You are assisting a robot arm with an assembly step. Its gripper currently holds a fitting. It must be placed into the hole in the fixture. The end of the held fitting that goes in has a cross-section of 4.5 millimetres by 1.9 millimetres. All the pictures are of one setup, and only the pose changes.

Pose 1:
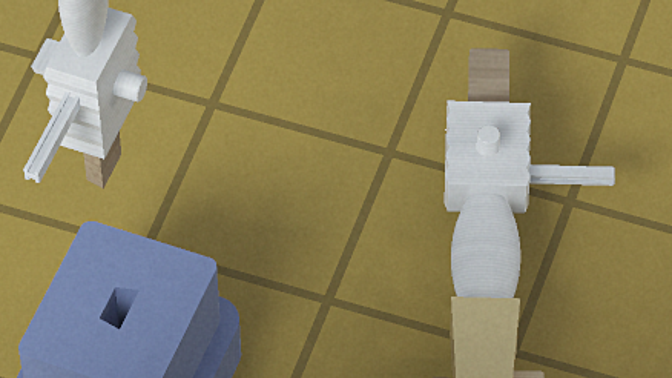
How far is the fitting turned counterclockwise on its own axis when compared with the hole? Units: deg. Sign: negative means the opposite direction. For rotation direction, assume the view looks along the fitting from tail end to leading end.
0
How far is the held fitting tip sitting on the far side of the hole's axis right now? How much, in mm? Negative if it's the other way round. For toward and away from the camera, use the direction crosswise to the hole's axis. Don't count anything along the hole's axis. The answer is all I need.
0.0
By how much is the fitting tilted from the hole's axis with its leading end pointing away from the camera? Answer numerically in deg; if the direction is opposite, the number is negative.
0

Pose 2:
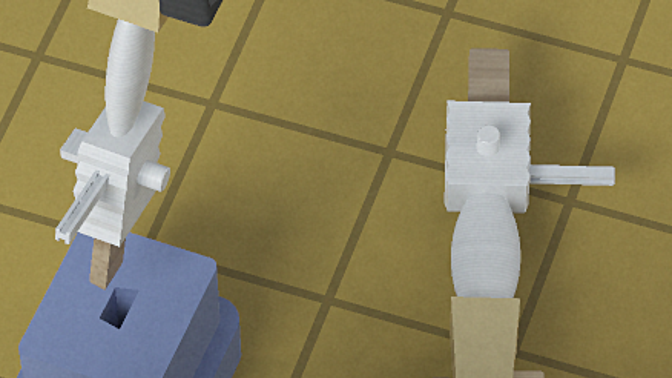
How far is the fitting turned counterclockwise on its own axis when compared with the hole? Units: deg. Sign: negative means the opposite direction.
0
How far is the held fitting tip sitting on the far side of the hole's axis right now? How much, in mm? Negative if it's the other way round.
-1.7
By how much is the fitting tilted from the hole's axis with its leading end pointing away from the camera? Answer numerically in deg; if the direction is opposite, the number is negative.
-11

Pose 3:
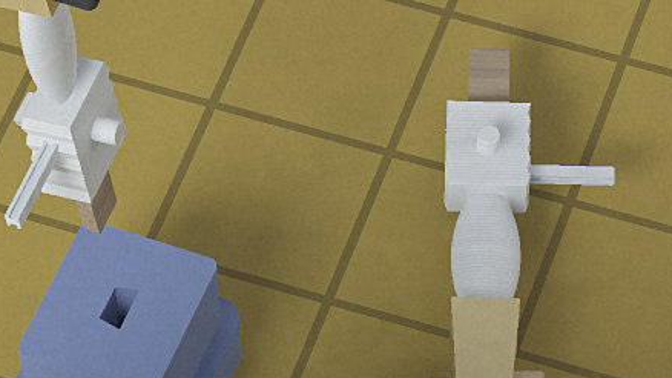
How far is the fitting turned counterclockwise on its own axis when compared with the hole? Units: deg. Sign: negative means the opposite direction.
1
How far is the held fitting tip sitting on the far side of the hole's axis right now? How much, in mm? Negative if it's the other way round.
3.3
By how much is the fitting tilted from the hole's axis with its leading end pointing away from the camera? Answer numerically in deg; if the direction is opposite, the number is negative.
-3

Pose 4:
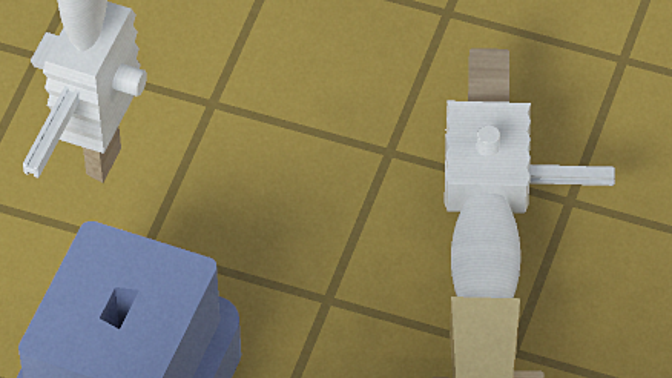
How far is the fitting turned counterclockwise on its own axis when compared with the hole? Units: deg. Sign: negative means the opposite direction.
0
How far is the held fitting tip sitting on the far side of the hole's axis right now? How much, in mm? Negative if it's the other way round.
0.0
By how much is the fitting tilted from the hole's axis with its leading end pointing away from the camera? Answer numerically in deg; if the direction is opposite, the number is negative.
0

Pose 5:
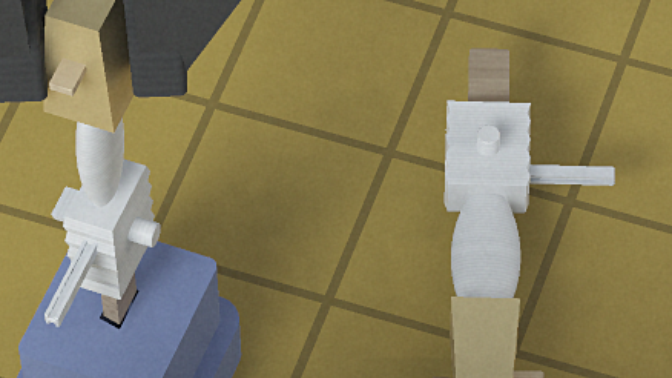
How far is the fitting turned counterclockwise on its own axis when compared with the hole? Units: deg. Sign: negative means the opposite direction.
0
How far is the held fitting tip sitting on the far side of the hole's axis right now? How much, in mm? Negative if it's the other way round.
-0.2
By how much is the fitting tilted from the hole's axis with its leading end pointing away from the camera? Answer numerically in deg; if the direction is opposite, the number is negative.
0

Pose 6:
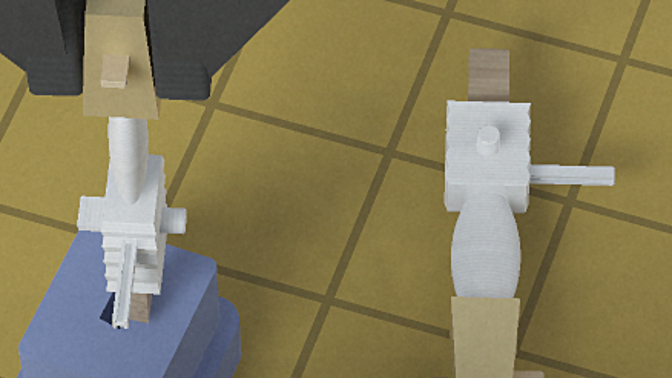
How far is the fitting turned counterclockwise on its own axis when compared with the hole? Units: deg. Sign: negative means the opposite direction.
18
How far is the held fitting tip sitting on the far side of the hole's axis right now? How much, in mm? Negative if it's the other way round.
-1.1
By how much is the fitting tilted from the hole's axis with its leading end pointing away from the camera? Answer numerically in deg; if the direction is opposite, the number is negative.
-1

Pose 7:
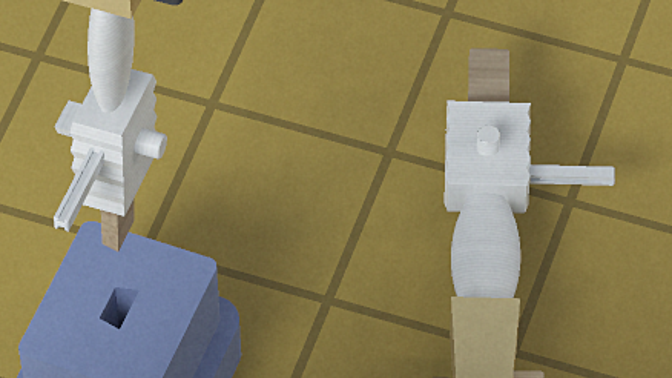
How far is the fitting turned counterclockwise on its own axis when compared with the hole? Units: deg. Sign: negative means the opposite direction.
2
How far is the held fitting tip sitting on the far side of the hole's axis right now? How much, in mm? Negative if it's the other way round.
1.1
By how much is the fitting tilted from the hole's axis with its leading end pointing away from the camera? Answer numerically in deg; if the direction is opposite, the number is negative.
-5

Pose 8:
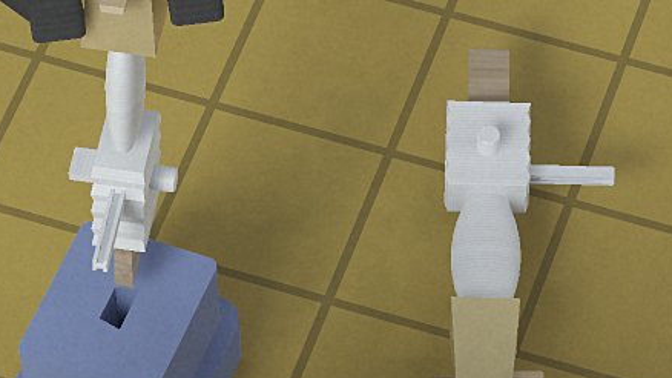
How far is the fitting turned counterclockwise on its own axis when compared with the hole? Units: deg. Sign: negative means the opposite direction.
13
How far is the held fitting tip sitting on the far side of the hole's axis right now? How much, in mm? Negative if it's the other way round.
2.1
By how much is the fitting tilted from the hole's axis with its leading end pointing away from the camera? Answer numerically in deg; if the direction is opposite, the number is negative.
-6
